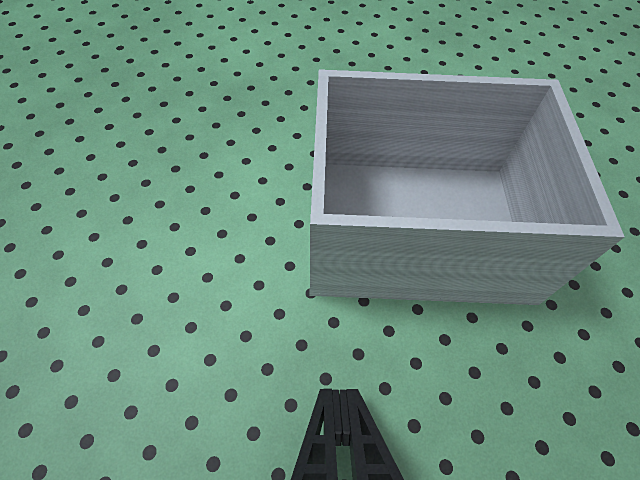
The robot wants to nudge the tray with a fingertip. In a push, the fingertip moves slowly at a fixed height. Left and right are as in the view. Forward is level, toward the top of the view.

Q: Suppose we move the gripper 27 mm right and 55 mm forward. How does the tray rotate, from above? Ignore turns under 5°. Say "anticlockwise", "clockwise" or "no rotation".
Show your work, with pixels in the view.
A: The push goes from (338, 395) to (399, 259).
In the view, it goes mostly up.
The center of mass is at (428, 197). Projected to the push's height, it's at (420, 216).
The push's line passes through the center of mass.
Pushing up, through the center of mass, slides it with almost no turn.
Answer: no rotation
